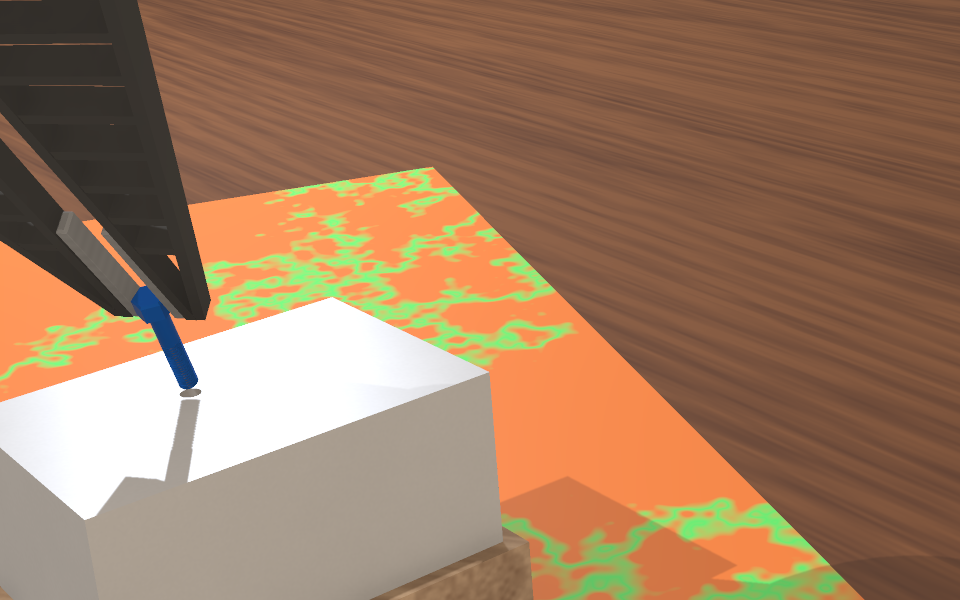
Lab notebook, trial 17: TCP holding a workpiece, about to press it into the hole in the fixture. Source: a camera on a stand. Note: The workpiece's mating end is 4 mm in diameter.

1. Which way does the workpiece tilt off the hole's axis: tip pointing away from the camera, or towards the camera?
Away
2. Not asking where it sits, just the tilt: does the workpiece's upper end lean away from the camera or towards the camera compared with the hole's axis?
Towards
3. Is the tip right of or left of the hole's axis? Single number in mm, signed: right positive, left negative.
0.0
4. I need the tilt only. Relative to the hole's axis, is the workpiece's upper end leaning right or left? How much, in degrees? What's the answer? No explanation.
11° left
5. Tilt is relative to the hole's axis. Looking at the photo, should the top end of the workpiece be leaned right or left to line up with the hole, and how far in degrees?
Right, 11°
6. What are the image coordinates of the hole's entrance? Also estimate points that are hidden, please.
[190, 393]
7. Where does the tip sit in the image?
[188, 382]
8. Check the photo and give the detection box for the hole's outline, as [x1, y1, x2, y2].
[179, 388, 201, 397]
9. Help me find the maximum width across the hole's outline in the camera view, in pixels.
22
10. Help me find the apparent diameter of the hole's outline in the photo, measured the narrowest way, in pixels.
9
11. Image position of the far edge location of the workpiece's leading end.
[186, 375]
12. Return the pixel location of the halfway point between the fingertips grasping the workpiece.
[162, 308]
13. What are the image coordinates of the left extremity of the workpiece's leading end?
[178, 385]
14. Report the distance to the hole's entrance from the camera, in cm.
32.8 cm
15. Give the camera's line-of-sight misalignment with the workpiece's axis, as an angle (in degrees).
46
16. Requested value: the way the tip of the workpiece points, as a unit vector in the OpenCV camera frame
[0.18, 0.69, 0.70]
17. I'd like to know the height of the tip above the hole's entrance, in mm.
2.3
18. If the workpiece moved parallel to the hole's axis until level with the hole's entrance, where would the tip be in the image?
[190, 393]
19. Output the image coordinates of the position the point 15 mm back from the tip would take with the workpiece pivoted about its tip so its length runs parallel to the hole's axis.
[177, 309]
